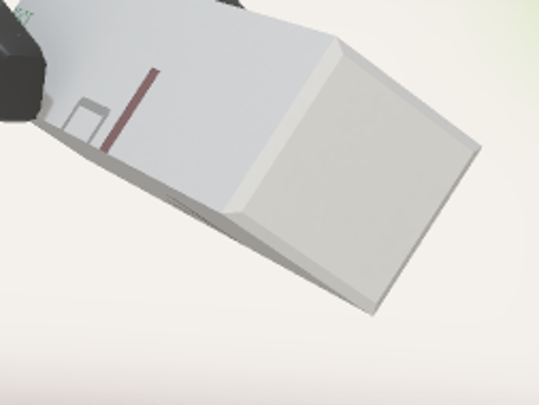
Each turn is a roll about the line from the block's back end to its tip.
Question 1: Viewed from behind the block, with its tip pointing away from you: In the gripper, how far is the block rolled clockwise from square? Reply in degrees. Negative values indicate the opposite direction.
-30
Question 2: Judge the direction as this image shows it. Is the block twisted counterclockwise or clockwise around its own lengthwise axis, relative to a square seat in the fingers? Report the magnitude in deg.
30 deg clockwise
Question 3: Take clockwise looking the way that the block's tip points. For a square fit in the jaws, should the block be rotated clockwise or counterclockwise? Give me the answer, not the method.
Clockwise
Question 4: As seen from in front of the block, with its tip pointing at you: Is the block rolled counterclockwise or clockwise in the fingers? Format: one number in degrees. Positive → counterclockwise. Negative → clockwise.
-30
